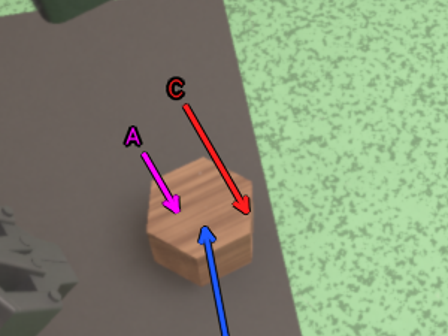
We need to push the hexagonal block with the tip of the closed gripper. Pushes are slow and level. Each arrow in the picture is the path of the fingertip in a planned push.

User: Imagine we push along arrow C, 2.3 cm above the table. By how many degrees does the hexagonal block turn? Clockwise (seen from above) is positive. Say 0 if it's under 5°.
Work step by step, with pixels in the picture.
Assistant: The push goes from (185, 106) to (246, 211).
In the picture, it goes mostly down.
The center of mass is at (202, 222). Projected to the push's height, it's at (201, 215).
The push's line passes right of the center of mass.
Pushing down, right of the center of mass, turns it clockwise.
Answer: 49
